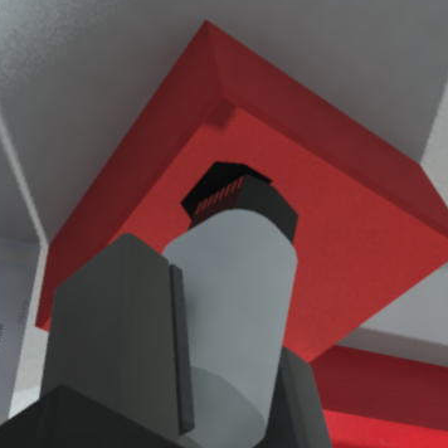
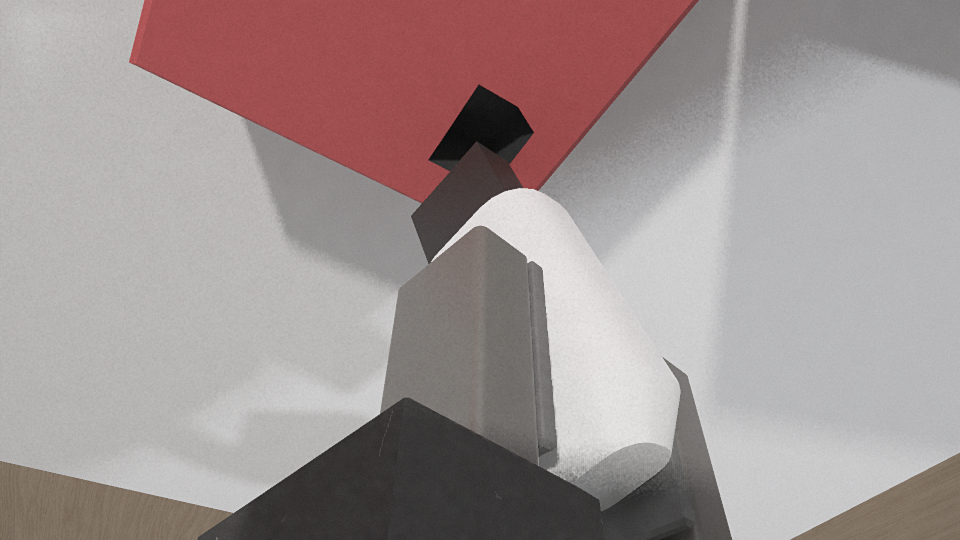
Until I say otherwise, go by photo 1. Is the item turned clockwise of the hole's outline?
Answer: Yes.
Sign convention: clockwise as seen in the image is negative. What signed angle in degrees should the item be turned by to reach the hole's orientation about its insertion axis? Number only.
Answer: 11.5
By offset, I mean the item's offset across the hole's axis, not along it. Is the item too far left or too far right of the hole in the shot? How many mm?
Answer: Right, 3 mm
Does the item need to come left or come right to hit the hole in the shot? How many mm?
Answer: Left, 3 mm
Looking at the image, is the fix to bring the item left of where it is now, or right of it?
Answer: The fix is to bring it left.
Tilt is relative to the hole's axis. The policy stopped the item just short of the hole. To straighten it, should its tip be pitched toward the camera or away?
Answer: Its tip should be pitched toward the camera.
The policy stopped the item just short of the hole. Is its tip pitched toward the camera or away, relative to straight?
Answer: Its tip is pitched away from the camera.
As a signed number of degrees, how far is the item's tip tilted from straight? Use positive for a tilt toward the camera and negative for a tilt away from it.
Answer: -5.7°
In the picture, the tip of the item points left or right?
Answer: right
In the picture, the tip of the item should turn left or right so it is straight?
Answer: left
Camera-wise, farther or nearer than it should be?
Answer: Nearer
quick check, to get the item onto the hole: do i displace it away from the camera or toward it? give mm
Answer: away from the camera, 3 mm
